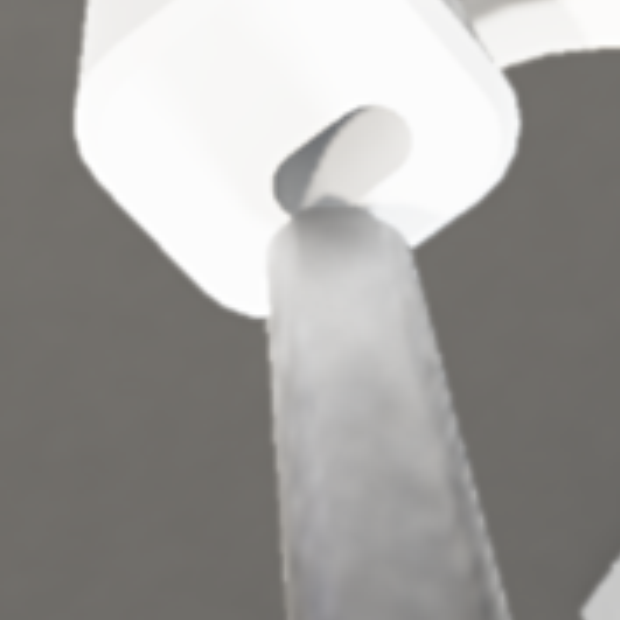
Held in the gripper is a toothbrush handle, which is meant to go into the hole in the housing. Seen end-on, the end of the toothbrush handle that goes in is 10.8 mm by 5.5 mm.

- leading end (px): (332, 226)
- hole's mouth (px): (342, 163)
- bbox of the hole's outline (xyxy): [271, 104, 413, 222]
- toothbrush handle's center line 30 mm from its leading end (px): (382, 529)
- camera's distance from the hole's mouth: 10.1 cm
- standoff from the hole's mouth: 0.3 mm
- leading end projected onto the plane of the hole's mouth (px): (331, 223)
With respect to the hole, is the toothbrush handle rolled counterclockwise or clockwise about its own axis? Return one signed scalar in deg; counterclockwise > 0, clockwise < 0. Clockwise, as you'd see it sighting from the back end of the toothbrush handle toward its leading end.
-38
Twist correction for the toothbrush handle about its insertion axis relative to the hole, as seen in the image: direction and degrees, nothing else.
counterclockwise 38°
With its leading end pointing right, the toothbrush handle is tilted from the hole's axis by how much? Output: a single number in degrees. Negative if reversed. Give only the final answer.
2
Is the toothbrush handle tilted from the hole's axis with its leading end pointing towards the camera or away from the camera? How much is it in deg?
away, 4°
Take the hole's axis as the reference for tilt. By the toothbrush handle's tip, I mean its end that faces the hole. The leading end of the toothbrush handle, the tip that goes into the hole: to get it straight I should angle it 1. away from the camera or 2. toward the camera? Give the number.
2
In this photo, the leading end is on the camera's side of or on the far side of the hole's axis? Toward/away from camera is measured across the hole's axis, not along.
far side
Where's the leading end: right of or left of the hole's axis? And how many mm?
left, 1.9 mm
